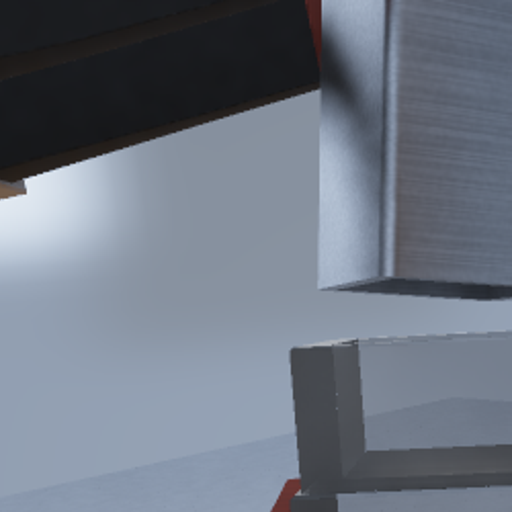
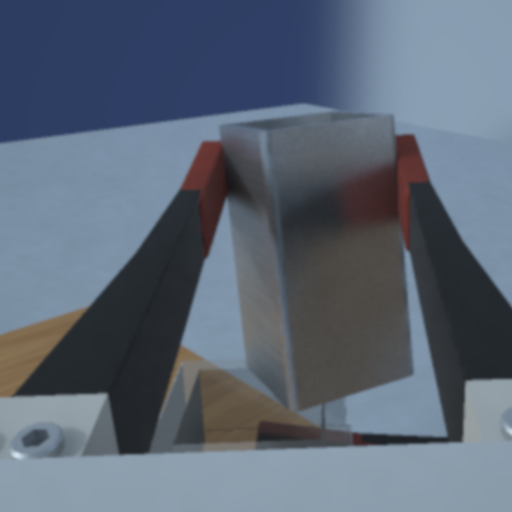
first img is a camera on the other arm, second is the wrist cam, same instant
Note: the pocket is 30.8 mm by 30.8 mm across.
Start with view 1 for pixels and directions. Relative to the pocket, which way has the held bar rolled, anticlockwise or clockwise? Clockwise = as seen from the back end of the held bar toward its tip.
anticlockwise

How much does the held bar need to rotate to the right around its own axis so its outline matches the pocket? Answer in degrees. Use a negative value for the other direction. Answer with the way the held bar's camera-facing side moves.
-26

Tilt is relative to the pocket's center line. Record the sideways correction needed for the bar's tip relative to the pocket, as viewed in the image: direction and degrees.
Right, 5°

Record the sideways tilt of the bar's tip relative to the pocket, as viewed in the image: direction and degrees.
Left, 5°

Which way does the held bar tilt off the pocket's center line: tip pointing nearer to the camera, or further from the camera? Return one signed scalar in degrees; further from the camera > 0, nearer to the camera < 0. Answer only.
-3

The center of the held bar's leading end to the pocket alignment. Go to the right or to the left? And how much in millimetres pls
left, 1.0 mm

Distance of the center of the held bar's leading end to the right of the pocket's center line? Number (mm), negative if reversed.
1.0

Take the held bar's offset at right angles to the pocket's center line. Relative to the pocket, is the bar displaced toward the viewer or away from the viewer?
Toward the viewer

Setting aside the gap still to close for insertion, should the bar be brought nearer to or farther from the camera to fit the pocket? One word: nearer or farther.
farther

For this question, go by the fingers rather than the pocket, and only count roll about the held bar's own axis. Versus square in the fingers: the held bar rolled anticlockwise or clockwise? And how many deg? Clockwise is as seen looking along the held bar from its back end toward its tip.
anticlockwise, 26°
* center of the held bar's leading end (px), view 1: (445, 290)
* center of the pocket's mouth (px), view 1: (441, 336)
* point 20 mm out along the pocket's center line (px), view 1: (435, 206)
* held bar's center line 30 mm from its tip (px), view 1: (453, 67)
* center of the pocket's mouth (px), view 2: (254, 401)
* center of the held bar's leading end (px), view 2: (327, 368)
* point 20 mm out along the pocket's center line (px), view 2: (249, 320)
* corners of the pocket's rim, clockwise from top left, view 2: (199, 369), (322, 365), (321, 439), (172, 444)
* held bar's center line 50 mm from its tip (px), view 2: (306, 152)
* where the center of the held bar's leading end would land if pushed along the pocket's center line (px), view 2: (328, 395)
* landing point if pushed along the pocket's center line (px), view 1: (448, 338)
